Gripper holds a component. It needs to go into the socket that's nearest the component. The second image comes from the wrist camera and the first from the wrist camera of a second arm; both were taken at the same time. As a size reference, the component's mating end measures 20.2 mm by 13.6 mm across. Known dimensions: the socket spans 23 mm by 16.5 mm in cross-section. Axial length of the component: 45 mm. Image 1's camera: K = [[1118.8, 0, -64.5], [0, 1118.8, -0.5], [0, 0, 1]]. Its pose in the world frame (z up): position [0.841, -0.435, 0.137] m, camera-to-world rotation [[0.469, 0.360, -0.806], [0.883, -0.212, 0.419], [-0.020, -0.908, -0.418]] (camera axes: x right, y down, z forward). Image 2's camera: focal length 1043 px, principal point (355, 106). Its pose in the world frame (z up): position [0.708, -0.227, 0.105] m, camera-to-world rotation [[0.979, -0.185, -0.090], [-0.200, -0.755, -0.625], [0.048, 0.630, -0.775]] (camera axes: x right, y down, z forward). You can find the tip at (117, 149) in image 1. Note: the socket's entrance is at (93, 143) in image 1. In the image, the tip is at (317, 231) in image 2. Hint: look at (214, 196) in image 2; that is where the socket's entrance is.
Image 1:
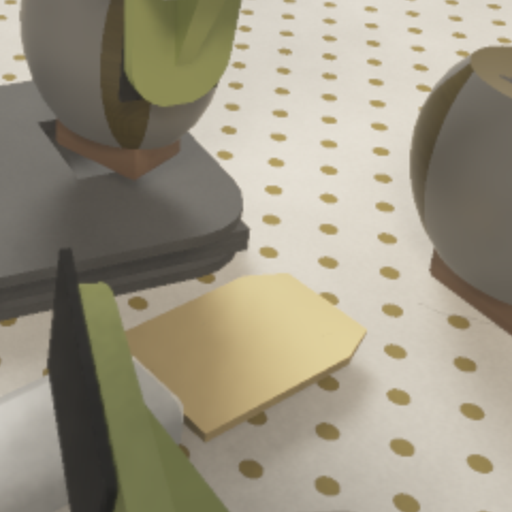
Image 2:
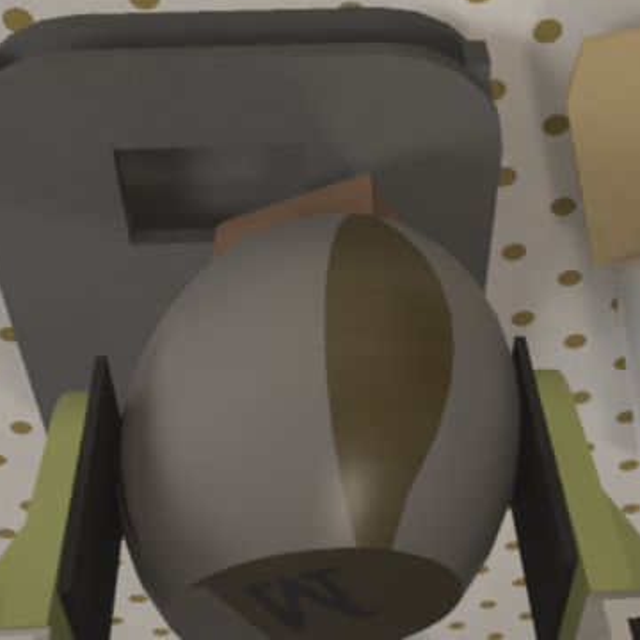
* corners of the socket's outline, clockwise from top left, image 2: (112, 149), (305, 143), (308, 239), (130, 245)
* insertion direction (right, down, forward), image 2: [-0.05, -0.63, 0.78]
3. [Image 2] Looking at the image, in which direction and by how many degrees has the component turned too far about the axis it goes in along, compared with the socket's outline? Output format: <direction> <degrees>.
counterclockwise 25
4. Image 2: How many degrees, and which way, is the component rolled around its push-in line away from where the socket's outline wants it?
25° counterclockwise.
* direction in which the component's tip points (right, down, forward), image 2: [-0.02, -0.65, 0.76]
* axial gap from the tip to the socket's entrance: 6.2 mm
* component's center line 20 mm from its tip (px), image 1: (118, 59)
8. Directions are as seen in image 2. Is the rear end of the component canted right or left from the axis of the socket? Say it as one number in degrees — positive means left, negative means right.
+2
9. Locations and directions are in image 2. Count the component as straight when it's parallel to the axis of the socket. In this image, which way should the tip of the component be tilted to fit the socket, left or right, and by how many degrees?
Left, 2 degrees
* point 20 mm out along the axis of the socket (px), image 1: (96, 59)
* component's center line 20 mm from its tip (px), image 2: (315, 371)
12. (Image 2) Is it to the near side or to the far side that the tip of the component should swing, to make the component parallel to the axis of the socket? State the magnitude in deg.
2 degrees to the far side
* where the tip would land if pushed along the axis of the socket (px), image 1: (116, 175)
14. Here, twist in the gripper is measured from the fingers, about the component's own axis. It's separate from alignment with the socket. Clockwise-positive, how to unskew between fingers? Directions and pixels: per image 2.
+25°
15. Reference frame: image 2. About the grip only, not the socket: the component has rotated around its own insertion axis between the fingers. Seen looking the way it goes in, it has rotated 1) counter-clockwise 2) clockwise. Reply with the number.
1
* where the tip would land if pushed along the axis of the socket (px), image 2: (316, 196)
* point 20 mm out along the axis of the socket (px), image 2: (204, 322)
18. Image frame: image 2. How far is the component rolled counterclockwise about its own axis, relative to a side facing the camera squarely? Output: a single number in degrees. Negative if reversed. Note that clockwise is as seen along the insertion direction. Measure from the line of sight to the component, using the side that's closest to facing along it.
+27
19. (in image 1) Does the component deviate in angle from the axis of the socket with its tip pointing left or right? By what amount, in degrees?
2 degrees right
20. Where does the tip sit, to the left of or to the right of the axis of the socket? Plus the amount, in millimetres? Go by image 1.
5.0 mm right
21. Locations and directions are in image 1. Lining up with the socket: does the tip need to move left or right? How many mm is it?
5.0 mm left
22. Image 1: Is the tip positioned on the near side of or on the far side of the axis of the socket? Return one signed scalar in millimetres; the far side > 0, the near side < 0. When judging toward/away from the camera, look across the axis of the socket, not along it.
-11.7
